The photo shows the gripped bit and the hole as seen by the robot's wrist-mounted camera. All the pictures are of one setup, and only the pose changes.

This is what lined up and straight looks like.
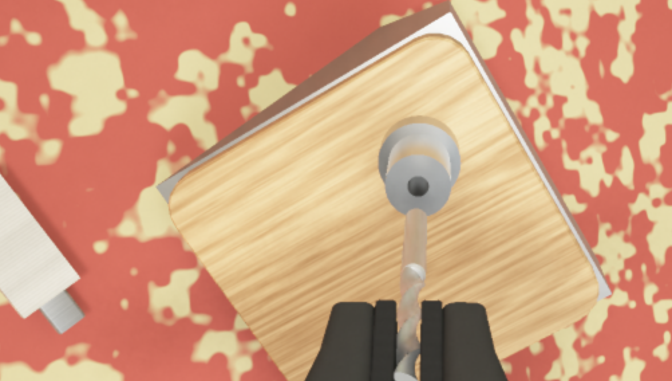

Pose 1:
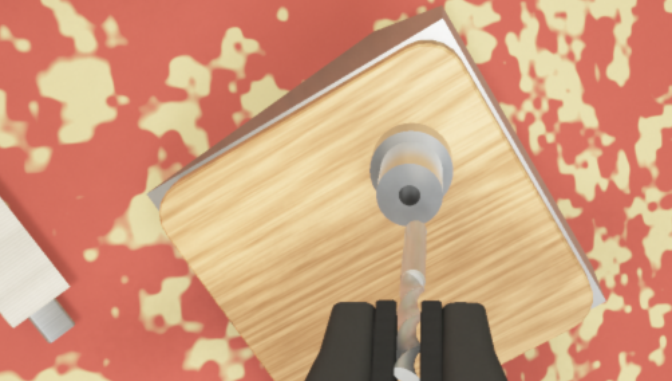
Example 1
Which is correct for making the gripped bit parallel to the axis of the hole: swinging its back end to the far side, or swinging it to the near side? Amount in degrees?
3.3° to the far side
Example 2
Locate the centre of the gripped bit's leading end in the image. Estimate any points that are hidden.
[415, 230]
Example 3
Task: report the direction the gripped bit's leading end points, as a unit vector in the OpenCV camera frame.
[0.00, -0.28, 0.96]

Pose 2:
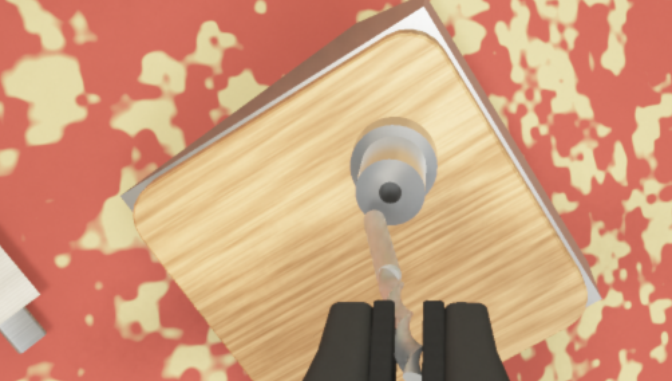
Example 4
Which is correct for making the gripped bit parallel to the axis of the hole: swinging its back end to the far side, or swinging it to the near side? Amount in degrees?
2.1° to the far side
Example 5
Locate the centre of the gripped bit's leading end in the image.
[373, 219]
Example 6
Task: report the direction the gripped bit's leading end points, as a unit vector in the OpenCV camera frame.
[-0.15, -0.33, 0.93]

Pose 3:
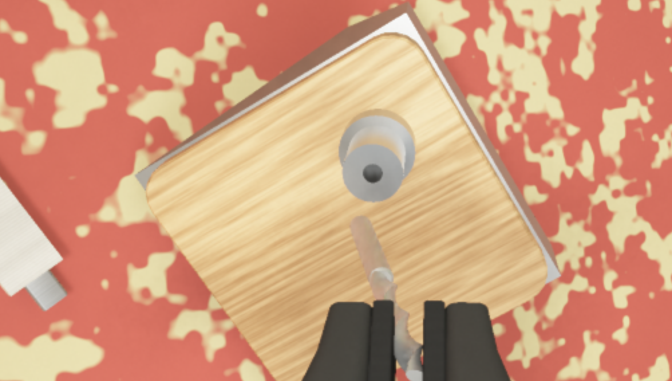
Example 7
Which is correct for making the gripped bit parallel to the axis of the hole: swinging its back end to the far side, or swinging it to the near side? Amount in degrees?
3.9° to the far side
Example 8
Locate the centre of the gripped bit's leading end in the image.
[360, 225]
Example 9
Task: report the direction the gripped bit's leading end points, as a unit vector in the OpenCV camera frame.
[-0.20, -0.30, 0.93]

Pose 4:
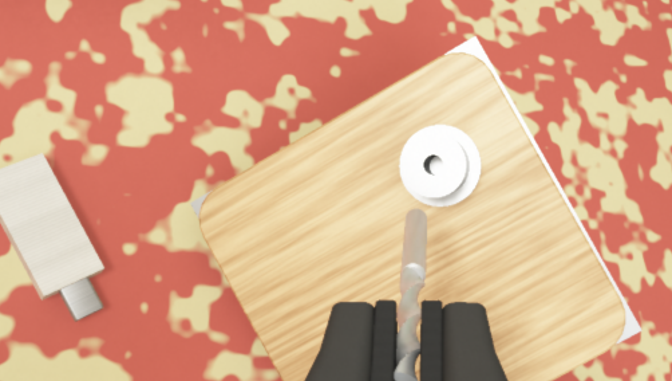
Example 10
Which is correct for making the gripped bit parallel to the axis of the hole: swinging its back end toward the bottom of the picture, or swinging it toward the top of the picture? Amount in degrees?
18.5° up
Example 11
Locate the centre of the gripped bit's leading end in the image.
[416, 218]
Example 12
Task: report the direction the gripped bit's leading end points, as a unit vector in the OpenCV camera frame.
[0.00, -0.33, 0.94]

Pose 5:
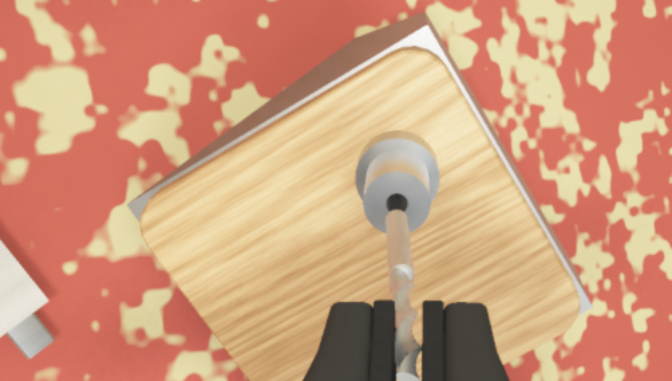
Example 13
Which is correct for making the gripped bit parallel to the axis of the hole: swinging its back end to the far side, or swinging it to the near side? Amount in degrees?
0.2° to the far side
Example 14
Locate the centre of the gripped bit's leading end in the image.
[396, 219]
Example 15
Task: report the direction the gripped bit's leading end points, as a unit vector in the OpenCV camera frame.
[-0.07, -0.33, 0.94]

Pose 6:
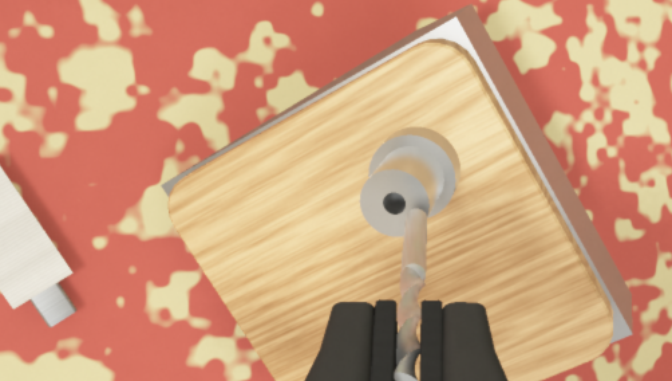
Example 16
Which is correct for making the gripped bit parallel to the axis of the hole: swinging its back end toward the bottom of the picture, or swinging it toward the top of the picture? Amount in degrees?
0.1° up
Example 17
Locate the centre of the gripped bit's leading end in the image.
[416, 218]
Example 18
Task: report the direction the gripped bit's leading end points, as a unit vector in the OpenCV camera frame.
[0.00, -0.33, 0.94]

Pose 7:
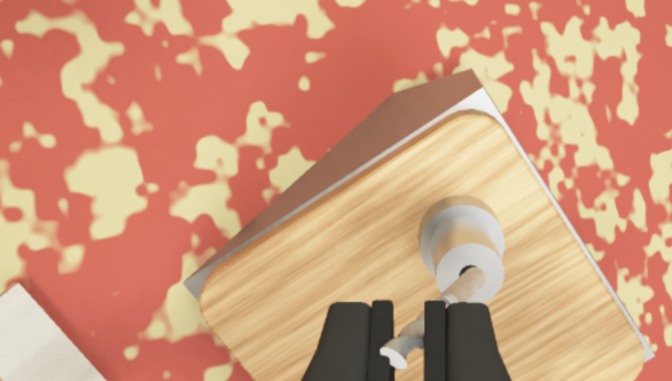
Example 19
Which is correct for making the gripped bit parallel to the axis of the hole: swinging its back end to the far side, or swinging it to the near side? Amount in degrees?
17.9° to the far side
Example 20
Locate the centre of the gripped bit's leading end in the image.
[475, 277]
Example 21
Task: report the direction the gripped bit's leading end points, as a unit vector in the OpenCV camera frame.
[0.23, -0.09, 0.97]
